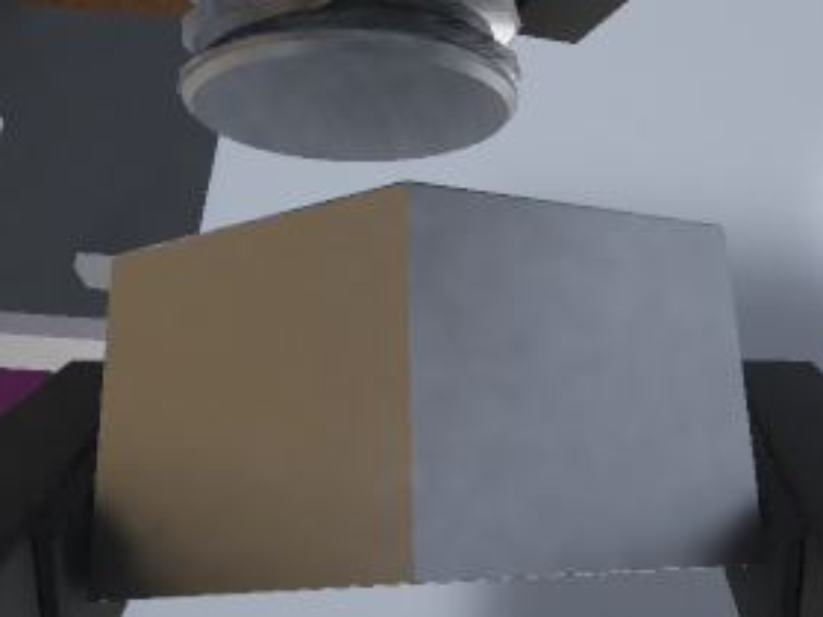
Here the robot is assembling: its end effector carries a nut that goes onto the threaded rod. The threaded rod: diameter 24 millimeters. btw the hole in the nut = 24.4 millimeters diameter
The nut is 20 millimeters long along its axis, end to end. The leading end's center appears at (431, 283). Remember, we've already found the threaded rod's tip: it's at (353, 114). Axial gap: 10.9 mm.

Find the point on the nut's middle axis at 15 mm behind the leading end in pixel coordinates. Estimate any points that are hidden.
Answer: (437, 498)
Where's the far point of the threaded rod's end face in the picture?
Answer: (357, 161)
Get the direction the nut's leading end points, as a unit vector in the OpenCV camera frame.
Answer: [-0.05, -0.94, 0.34]
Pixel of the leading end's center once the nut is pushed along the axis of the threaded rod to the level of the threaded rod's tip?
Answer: (431, 141)
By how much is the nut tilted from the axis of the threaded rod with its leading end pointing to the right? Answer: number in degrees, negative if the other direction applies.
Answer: -1
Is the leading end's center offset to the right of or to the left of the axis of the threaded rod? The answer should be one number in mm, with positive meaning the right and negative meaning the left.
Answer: 5.6
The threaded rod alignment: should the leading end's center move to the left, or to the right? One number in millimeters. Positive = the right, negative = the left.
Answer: -5.6
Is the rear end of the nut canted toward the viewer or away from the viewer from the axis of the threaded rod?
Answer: Toward
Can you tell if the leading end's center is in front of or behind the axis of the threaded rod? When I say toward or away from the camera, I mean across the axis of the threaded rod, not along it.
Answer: Behind
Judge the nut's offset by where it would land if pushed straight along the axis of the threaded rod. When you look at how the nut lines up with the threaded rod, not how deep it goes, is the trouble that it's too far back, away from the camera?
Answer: Yes
